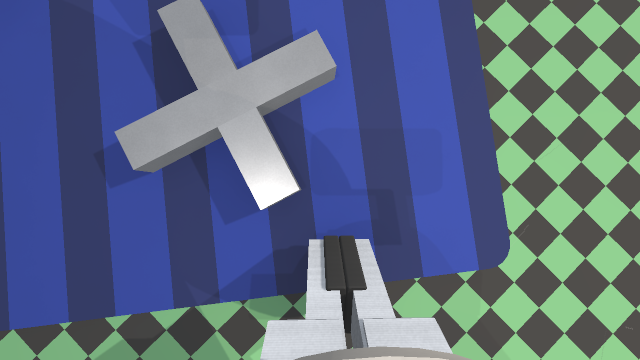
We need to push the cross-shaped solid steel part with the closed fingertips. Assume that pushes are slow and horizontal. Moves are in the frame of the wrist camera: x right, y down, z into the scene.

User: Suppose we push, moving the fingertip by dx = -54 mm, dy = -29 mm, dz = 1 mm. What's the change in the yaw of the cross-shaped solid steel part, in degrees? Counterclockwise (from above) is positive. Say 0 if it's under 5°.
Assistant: -23

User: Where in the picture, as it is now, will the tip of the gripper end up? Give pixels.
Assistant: (228, 195)
